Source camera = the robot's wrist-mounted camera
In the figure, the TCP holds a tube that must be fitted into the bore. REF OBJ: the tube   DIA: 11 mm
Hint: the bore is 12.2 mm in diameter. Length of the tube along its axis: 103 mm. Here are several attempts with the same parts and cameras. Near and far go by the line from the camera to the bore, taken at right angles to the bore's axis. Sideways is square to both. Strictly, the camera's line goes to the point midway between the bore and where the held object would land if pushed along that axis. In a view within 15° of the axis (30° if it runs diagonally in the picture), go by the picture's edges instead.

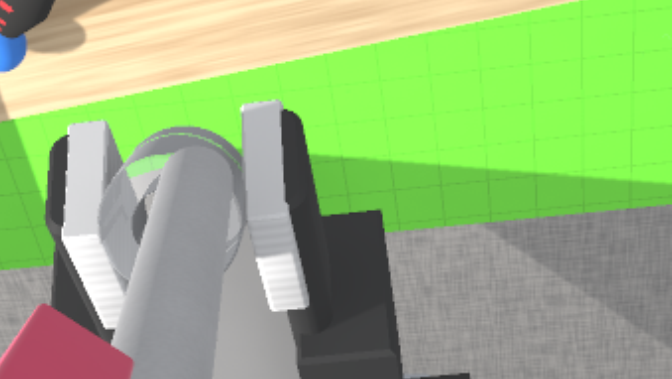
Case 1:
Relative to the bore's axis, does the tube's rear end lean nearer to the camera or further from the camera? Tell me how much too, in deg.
0°
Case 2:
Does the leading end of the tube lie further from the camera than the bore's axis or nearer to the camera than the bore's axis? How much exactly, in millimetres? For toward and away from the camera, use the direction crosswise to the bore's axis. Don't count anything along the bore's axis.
11.6 mm nearer
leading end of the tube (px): (196, 181)

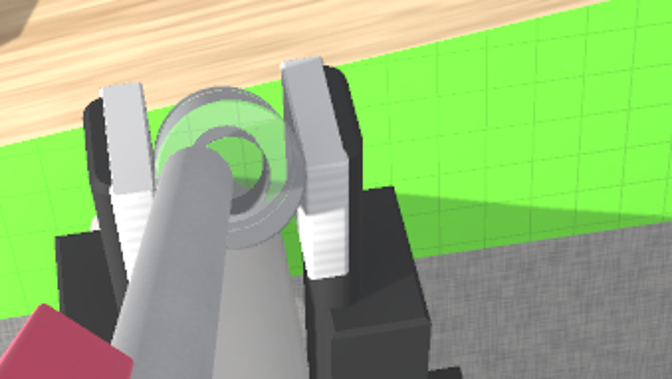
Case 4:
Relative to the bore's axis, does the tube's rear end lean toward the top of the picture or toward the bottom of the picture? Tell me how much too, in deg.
7° down
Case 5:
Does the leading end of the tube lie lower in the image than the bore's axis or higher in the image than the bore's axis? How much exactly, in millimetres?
0.1 mm lower
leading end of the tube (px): (196, 181)

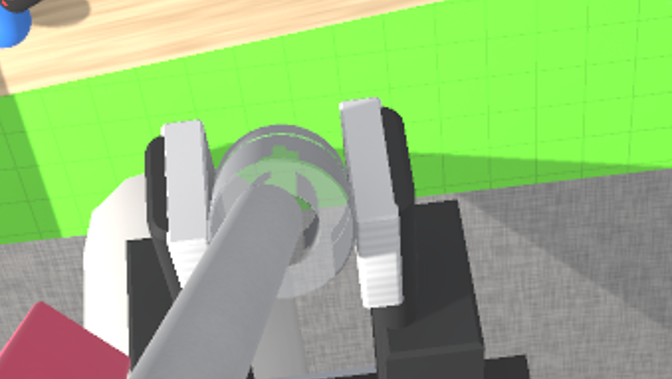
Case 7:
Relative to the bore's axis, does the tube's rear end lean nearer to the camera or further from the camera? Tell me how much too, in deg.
3° nearer
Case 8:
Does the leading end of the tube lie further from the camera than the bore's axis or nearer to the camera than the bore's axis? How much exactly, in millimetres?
4.4 mm nearer
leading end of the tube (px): (266, 219)

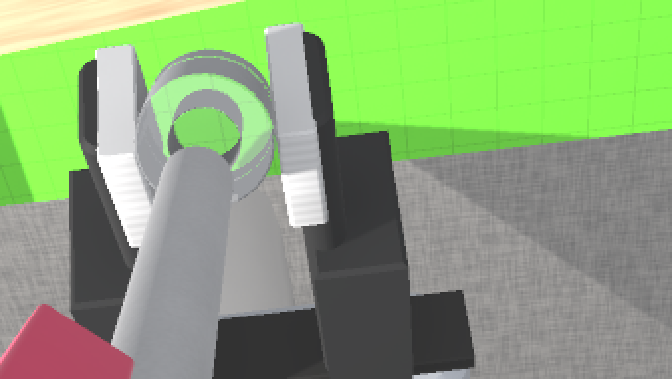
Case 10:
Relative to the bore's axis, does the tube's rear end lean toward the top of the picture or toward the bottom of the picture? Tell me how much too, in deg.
0°
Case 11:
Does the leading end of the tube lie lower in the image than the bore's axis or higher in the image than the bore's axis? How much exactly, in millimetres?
0.0 mm
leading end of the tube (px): (196, 181)

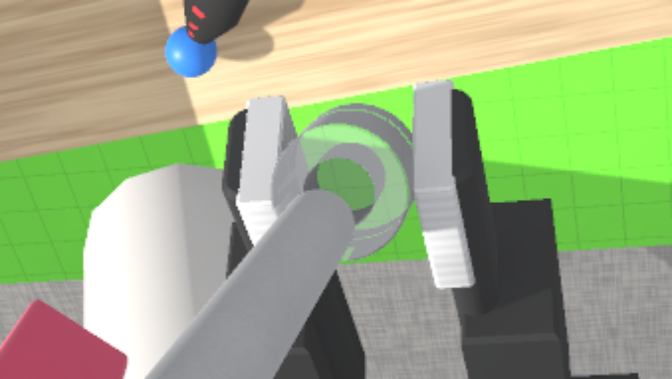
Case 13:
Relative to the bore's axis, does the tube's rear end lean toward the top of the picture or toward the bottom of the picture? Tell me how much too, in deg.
0°
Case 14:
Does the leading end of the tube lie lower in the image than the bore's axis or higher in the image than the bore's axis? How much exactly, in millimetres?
0.2 mm higher
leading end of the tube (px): (318, 225)

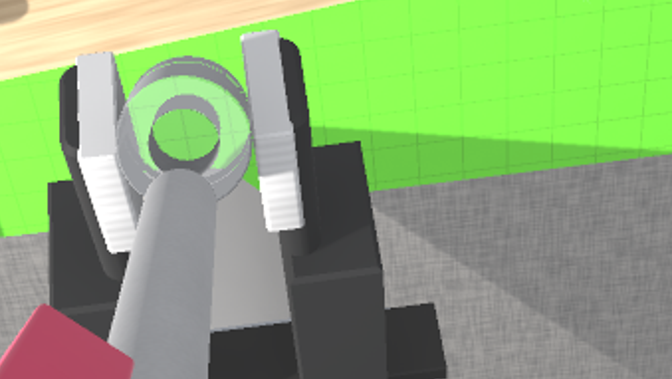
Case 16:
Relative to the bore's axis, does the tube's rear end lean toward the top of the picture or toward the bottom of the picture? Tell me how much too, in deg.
0°
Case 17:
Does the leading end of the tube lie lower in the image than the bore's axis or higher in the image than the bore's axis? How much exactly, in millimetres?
3.2 mm lower
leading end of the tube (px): (180, 204)

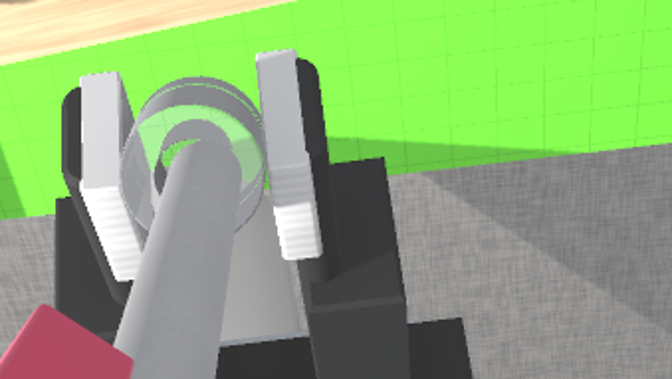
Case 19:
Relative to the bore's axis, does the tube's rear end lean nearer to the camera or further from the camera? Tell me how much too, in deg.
1° further
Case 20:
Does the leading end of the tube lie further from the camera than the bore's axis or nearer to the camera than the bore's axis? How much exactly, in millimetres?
4.1 mm nearer
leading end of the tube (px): (205, 175)

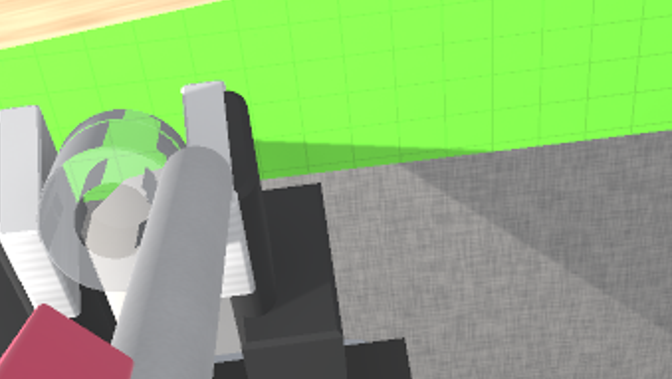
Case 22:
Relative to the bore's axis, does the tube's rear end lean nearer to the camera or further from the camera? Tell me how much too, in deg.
1° nearer
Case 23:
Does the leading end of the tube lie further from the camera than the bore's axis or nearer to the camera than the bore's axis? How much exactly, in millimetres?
8.4 mm nearer
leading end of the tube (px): (196, 181)
